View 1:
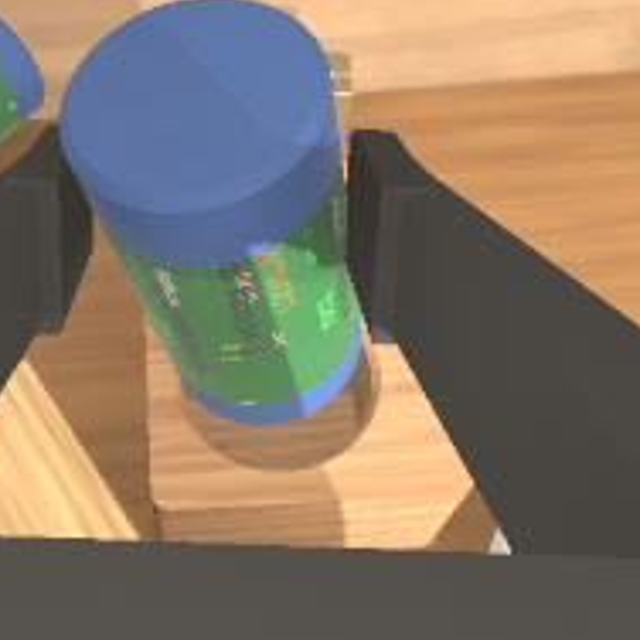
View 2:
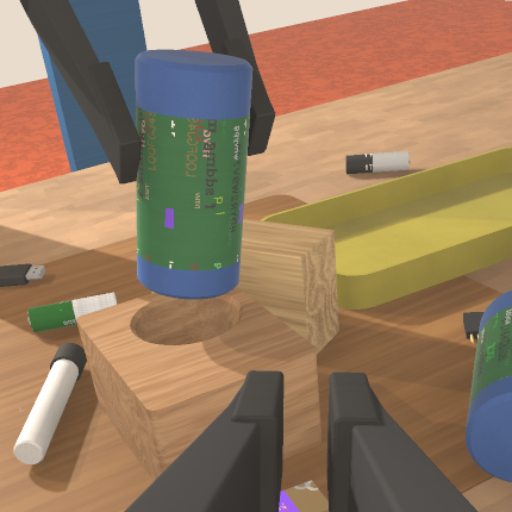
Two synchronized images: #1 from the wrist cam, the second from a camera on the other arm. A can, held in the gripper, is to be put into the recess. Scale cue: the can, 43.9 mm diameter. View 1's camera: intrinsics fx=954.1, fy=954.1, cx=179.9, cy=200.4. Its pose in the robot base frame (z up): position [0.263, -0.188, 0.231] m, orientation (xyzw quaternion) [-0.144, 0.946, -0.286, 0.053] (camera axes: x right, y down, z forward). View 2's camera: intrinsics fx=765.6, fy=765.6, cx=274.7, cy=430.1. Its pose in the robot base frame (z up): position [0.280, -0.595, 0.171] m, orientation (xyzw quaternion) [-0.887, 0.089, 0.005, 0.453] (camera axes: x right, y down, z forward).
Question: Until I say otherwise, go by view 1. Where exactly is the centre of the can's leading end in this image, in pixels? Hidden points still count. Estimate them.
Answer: (265, 337)

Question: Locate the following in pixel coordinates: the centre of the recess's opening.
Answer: (276, 369)

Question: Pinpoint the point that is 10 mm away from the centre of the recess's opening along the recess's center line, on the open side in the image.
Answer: (278, 351)

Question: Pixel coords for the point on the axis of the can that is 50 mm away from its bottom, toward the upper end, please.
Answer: (230, 221)

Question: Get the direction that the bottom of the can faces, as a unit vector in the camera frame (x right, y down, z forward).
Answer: [0.21, 0.55, 0.81]

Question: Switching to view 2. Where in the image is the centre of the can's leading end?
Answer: (188, 281)

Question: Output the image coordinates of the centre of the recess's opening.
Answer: (186, 316)

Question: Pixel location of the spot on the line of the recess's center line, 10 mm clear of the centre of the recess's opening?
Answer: (183, 296)

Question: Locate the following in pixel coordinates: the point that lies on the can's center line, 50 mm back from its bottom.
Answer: (191, 163)

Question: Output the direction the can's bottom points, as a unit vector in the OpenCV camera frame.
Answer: [-0.09, 0.84, 0.53]

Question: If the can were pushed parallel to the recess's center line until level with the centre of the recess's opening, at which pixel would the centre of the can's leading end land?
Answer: (194, 315)

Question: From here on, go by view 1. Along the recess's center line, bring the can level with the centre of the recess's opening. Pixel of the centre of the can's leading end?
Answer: (262, 366)

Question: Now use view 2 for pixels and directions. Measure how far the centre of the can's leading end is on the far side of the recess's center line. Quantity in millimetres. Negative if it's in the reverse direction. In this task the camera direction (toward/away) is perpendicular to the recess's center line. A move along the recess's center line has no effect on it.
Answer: 0.2

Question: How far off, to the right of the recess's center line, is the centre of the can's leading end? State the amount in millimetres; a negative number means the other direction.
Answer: 3.4

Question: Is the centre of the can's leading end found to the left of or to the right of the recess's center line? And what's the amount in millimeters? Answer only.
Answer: right, 3.4 mm

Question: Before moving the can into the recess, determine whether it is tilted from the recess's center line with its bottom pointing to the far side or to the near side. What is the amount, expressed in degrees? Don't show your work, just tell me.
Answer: near side, 3 degrees

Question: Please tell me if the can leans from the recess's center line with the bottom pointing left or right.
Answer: left
